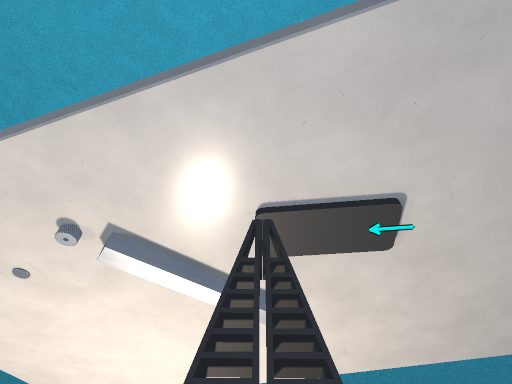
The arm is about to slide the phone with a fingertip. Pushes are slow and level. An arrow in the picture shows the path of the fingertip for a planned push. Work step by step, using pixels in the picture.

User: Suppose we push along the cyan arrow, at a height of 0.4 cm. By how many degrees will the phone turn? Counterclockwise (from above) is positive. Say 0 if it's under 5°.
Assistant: Center of mass: (326, 229)
Path: (412, 226) to (370, 229)
Looking along the push, its line passes 0.4 cm left of the center of mass.
That leaves almost no lever to turn it.
Answer: 0
